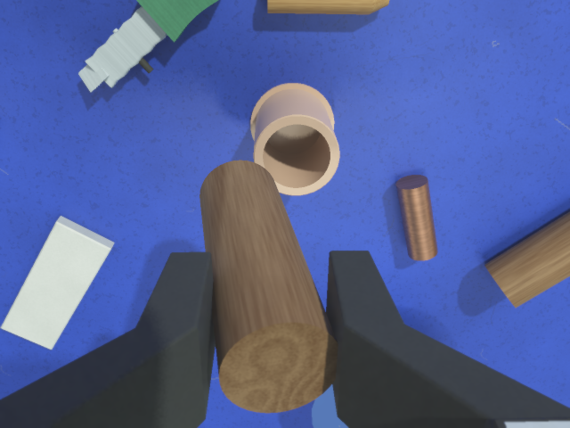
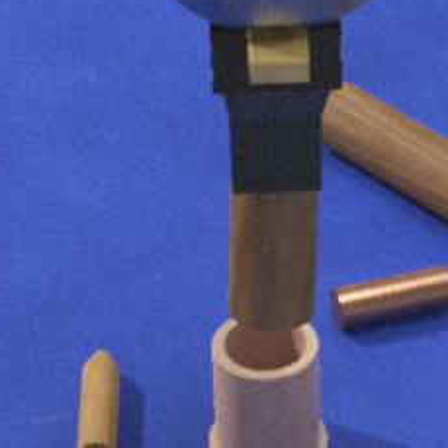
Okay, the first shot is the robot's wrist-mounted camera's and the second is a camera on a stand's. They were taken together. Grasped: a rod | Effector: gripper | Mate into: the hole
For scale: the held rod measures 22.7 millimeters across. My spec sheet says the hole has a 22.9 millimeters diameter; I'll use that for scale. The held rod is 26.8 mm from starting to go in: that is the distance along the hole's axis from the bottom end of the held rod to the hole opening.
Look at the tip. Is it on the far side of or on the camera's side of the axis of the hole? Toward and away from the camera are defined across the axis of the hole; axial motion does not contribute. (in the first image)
Far side
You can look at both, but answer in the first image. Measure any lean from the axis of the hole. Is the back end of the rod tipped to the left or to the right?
right
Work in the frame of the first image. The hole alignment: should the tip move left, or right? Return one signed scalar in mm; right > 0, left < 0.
18.3
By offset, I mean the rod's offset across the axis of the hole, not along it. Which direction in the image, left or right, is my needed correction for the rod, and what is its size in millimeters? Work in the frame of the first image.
Right, 18.3 mm
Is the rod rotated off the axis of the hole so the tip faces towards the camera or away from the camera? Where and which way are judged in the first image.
Towards
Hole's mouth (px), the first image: (296, 157)
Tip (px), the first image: (238, 195)
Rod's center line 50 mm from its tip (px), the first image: (265, 306)
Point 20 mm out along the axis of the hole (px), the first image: (299, 181)
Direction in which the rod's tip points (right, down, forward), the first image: [-0.19, -0.50, 0.85]
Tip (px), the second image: (271, 309)
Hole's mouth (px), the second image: (265, 343)
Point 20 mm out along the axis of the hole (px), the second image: (263, 286)
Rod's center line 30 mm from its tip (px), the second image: (274, 206)
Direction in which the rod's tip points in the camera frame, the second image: [-0.02, 0.94, 0.34]
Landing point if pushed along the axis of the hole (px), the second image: (273, 388)
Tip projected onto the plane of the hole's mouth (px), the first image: (242, 161)
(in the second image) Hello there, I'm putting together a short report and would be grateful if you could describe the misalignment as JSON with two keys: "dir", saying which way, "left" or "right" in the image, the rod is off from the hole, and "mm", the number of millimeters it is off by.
{"dir": "right", "mm": 1.9}
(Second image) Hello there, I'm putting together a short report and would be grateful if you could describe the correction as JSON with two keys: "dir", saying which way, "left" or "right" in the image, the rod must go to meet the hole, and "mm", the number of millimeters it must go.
{"dir": "left", "mm": 1.9}
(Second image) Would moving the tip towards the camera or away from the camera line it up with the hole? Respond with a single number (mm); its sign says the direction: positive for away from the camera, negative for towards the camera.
18.2
